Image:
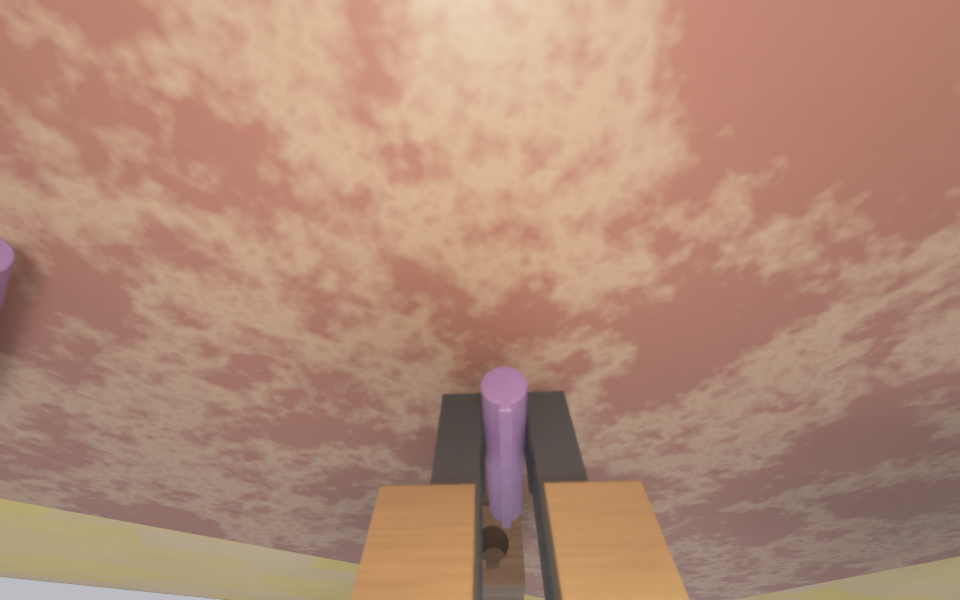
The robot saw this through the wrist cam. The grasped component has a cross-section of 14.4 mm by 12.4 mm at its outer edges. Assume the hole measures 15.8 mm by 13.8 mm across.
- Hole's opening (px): (492,543)
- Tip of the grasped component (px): (505,505)
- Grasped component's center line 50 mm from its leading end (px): (504,430)
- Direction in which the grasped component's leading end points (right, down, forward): [0.05, 0.78, 0.62]
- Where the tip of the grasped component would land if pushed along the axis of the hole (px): (505,532)
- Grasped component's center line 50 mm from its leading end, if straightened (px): (505,439)
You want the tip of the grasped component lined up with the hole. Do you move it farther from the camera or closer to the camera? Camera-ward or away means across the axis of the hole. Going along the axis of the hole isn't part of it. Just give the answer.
Closer
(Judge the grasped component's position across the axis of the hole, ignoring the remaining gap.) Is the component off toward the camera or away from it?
away
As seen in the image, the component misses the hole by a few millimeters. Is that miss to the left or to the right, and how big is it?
To the right, 5.8 mm
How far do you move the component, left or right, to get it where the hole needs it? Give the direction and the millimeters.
5.8 mm left
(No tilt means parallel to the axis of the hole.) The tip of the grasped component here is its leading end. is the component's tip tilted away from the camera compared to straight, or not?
no
